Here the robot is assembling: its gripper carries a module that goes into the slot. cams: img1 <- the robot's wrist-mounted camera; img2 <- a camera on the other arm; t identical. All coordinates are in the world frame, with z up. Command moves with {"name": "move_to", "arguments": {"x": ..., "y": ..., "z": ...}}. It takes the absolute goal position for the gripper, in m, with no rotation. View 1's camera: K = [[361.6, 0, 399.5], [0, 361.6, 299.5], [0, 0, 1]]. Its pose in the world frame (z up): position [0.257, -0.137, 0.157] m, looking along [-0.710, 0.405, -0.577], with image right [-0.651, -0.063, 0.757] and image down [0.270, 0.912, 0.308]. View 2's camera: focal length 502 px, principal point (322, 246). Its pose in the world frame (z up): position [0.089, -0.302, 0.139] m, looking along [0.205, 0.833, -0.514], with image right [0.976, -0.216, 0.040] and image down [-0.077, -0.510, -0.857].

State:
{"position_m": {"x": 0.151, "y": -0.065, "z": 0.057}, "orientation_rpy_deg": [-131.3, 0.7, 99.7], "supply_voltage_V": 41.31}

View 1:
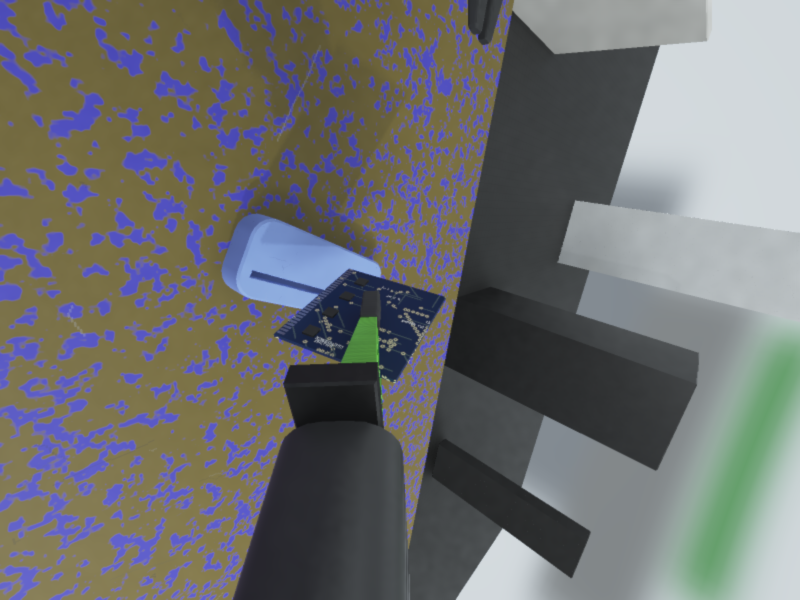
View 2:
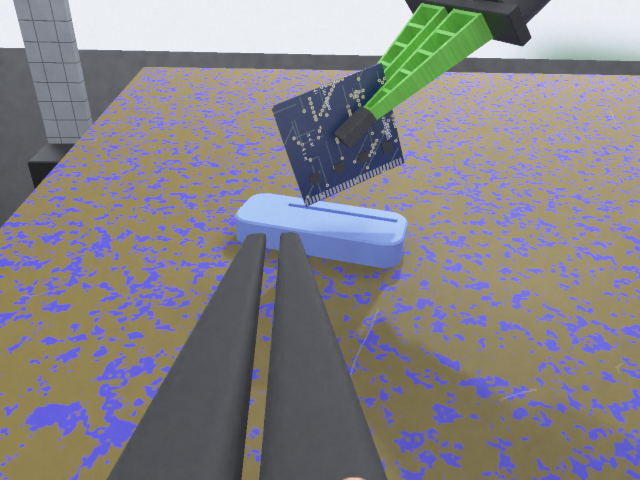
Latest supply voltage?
41.31 V
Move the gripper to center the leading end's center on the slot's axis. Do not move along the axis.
{"name": "move_to", "arguments": {"x": 0.145, "y": -0.063, "z": 0.057}}
